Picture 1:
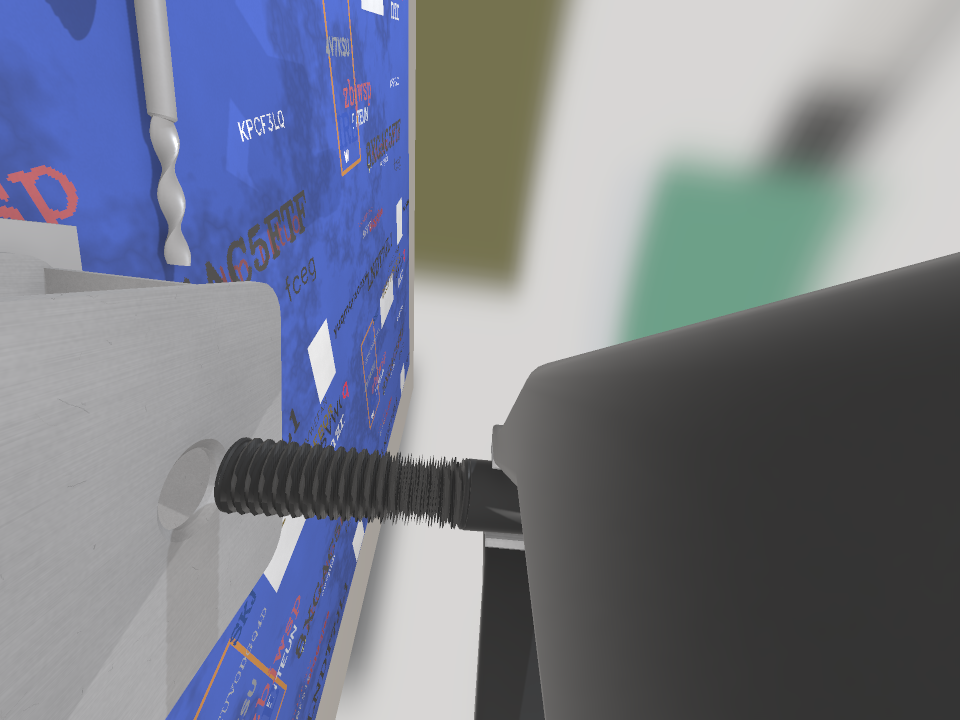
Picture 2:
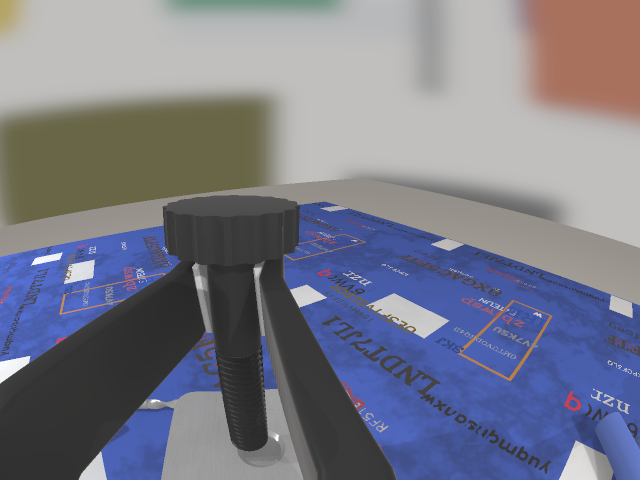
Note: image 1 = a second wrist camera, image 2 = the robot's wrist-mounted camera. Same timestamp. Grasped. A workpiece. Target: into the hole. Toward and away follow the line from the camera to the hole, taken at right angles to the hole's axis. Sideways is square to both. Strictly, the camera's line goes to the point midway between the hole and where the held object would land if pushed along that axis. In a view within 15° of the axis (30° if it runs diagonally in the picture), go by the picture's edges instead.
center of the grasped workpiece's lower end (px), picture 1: (234, 473)
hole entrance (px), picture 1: (197, 488)
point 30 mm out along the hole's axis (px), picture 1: (339, 500)
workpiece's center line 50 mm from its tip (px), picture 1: (465, 493)
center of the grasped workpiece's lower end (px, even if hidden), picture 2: (249, 437)
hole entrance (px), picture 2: (261, 447)
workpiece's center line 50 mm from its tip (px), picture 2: (237, 342)
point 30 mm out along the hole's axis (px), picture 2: (253, 404)
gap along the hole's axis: 8 mm
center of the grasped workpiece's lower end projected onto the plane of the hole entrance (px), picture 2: (251, 447)
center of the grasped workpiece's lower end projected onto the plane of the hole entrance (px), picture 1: (197, 470)
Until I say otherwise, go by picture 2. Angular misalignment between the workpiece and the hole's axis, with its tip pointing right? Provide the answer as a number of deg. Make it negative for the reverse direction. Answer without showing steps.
-2
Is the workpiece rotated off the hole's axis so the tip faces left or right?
left
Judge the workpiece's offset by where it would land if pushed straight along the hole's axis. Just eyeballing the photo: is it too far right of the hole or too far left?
It's too far left.
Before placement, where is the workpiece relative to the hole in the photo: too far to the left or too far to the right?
It's too far to the left.
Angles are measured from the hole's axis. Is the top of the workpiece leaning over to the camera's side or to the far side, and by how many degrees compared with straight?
To the far side, 3 degrees.
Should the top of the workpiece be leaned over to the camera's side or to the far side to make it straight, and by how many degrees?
To the camera's side, 3 degrees.
